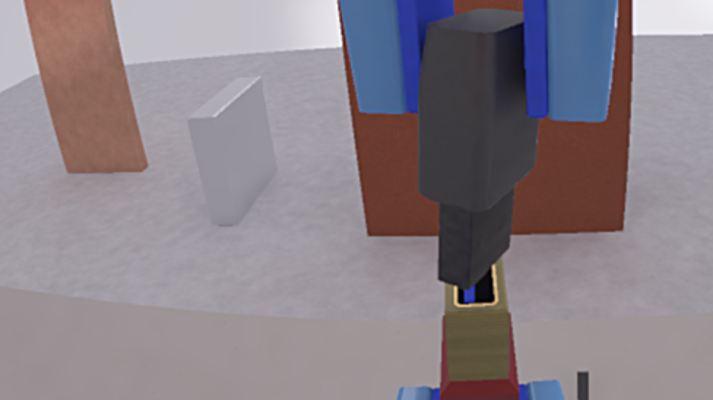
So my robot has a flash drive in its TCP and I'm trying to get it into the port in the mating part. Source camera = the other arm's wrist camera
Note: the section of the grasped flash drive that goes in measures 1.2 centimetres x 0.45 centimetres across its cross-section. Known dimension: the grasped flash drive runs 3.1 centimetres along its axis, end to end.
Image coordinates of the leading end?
(475, 264)
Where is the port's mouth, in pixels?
(474, 277)
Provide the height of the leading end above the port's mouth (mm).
6.9 mm
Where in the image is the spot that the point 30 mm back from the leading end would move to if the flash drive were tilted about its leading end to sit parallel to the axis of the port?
(462, 34)
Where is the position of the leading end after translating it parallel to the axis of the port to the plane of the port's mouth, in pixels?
(477, 305)
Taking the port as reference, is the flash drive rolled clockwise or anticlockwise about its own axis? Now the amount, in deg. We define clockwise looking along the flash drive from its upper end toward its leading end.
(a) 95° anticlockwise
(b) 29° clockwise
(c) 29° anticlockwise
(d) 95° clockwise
b
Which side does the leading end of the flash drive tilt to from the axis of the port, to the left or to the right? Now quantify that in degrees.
Left, 5°
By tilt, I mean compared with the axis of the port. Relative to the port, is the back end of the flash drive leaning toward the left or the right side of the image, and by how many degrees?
Toward the right side, 5 degrees
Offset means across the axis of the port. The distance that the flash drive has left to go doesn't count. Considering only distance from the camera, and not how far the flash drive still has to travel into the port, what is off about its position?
It is too close to the camera
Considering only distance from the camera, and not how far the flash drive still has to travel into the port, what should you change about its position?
Move it farther from the camera
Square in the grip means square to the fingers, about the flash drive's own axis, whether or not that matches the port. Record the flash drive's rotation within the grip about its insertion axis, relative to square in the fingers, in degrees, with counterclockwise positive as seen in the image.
-13°
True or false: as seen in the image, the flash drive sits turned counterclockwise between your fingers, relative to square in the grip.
False
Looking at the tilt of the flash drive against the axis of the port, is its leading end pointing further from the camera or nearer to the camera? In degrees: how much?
Nearer, 1°
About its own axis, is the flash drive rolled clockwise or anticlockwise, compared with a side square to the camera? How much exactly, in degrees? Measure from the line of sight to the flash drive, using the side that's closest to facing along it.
Clockwise, 26°
